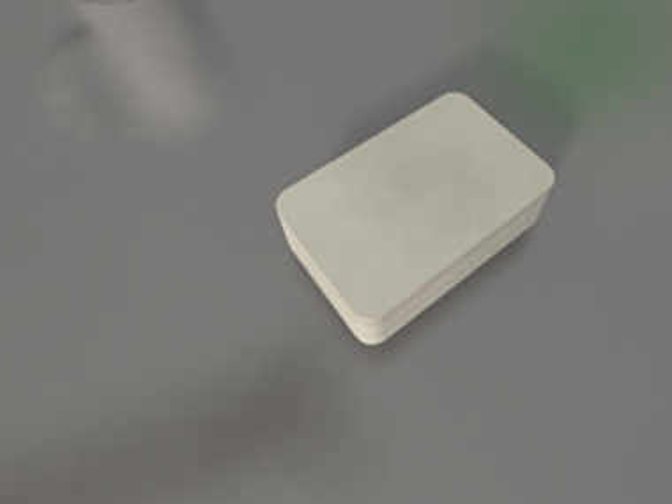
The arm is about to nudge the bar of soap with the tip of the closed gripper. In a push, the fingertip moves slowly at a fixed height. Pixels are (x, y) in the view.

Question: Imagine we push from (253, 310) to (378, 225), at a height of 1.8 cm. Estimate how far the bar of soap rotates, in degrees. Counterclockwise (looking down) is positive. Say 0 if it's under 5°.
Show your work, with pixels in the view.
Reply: In the view, it goes mostly right.
The center of mass is at (416, 207). Projected to the push's height, it's at (417, 198).
The push's line passes through the center of mass.
Pushing right, through the center of mass, slides it with almost no turn.
Answer: 0
